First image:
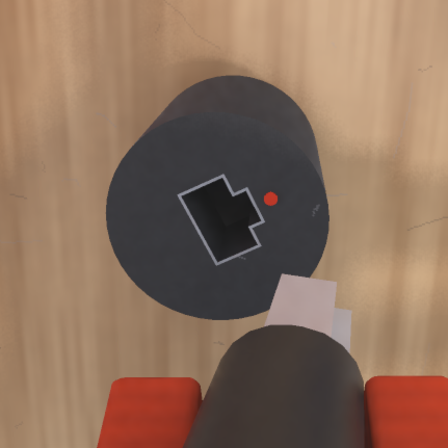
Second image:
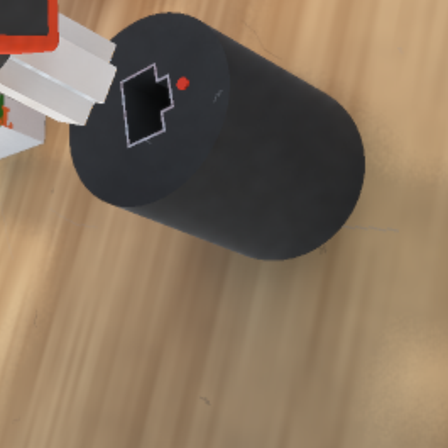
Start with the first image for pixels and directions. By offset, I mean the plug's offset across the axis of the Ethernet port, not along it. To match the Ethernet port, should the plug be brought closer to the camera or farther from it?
Closer

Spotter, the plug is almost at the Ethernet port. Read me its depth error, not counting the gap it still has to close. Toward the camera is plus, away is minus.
-3 mm

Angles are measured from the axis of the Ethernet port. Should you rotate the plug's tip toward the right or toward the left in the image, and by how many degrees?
Toward the left, 7.3°

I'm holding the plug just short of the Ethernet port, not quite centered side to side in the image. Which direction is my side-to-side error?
Rightward.

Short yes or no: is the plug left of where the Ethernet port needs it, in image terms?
No

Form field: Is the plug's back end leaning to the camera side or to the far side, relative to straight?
The back end leans 3.9° to the camera side.

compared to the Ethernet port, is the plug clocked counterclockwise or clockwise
clockwise

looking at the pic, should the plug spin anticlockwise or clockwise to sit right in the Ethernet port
anticlockwise

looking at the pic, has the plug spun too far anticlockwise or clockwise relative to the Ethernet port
clockwise
